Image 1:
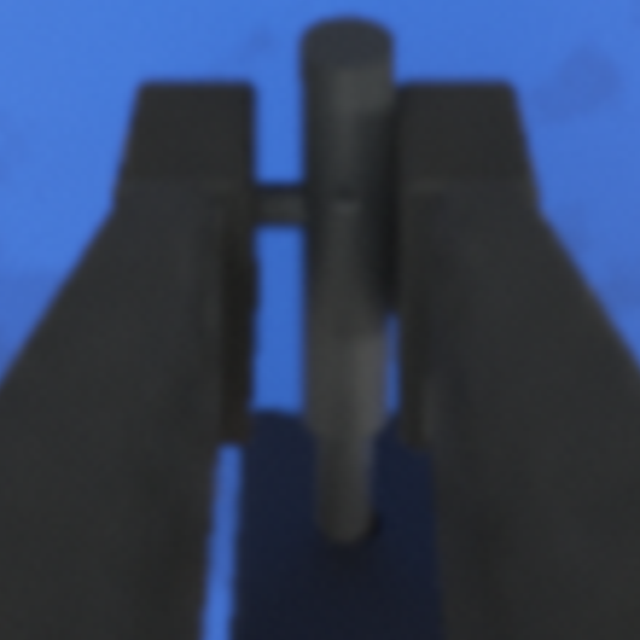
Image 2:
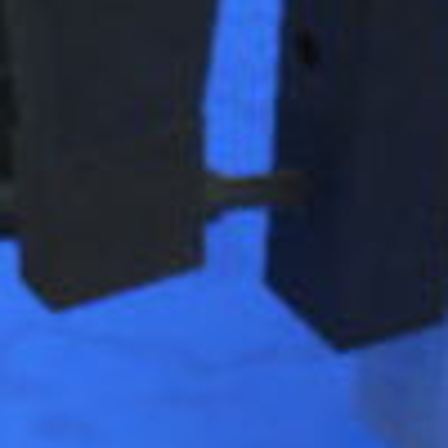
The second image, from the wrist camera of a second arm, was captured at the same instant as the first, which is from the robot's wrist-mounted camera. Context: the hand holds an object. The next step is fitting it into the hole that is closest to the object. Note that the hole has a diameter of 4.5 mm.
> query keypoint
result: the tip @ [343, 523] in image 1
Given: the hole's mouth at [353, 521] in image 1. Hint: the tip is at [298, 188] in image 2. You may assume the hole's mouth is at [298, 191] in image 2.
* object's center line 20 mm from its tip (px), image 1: [345, 328]
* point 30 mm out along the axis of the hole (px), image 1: [356, 181]
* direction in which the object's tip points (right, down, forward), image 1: [0.01, 0.86, 0.51]
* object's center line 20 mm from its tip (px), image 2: [150, 199]
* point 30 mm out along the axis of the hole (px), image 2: [68, 253]
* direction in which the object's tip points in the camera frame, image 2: [0.89, -0.13, 0.45]
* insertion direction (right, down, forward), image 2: [0.90, -0.28, 0.33]
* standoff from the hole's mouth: 0.5 mm
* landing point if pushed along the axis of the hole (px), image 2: [302, 186]
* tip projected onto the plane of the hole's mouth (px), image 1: [343, 528]
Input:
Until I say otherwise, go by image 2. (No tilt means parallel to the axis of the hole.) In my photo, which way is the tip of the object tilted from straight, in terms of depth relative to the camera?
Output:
Away from the camera
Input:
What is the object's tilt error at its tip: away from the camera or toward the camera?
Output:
The tip is off by 6° away from the camera.
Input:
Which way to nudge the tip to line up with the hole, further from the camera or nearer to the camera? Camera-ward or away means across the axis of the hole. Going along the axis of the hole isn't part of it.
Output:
further
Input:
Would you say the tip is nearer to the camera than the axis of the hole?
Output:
yes
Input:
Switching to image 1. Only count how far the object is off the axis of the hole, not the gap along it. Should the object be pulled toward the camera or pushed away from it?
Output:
pushed
